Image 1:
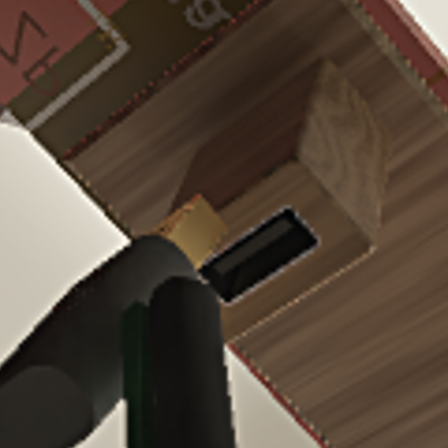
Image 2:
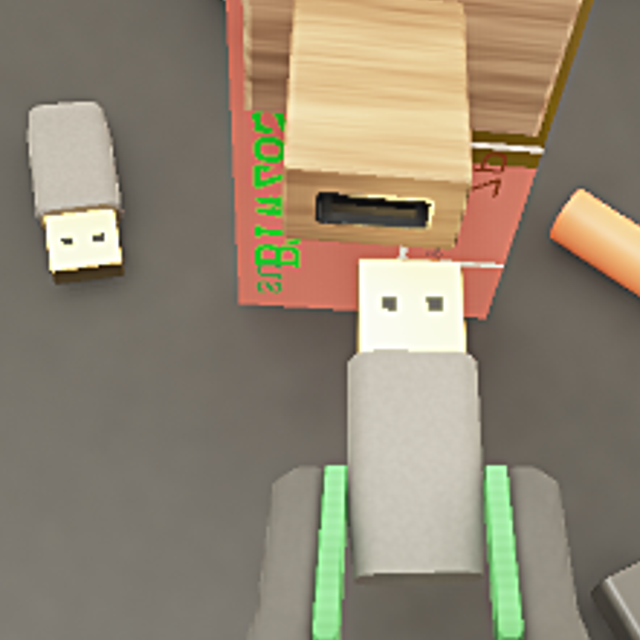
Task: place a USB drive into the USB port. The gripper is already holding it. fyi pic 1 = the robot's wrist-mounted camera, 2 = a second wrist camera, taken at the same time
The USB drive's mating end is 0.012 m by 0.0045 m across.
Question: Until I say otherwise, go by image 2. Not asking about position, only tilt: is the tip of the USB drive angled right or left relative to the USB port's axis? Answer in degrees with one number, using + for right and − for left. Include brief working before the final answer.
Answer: Tip at [408, 268]
30 mm back along its center line: [416, 517]
If it were straight, that would be at [411, 505]
The difference has a component of 6.4 px right
At about 9.42 px/mm, that's 6.4 / 9.42 = 0.7 mm
Its rear end leans asin(0.7 / 30) = 1° that way, so its tip points left
Answer: -1
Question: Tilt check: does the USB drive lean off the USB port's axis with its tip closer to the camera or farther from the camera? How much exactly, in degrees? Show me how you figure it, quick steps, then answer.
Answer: If it were straight, the USB drive would be seen about 55° from end-on
It's seen about 62° from end-on
Its rear end leans 62 - 55 = 7° farther from the camera, so its tip points closer to the camera
Answer: 7° closer
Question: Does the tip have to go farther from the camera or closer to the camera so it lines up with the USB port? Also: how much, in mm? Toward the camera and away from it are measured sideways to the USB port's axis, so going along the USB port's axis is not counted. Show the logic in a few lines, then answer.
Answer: Image 2: tip at [408, 268], USB port at [374, 211]
Image 1: tip at [172, 241], USB port at [256, 256]
Let g be the gap along the axis, d the offset away from image 2's camera, and s the offset to the right in image 2
s ≈ 3.9 mm
In image 2 it looks 6.5 mm out along the axis: 0.78 g + 0.62 d - 0.01 s = 6.5
In image 1 it looks -8.5 mm across the axis (right is positive): -0.88 d - 0.48 s = -8.5
Solving: g = 2.4 mm, d = 7.5 mm
Answer: 7.5 mm closer
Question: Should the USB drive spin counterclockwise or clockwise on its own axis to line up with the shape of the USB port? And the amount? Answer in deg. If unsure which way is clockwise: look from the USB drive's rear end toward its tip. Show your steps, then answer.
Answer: Across its tip, its midline runs from [357, 267] to [458, 269]
Matched to the USB port, that would run from [357, 266] to [458, 270]
So it's rolled about 1° counterclockwise
Answer: 1° clockwise
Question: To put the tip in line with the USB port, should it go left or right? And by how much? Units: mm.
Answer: 3.9 mm left
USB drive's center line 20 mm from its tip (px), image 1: [100, 331]
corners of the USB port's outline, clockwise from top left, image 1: [195, 270], [288, 206], [320, 242], [226, 304]
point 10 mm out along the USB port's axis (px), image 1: [240, 307]
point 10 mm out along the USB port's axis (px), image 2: [373, 285]
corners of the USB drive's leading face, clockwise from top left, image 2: [358, 258], [461, 260], [456, 278], [356, 276]
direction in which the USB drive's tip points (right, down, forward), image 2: [-0.04, -0.93, 0.36]
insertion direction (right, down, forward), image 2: [-0.02, -0.88, 0.48]
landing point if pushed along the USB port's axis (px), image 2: [408, 251]
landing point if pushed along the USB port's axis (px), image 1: [176, 230]
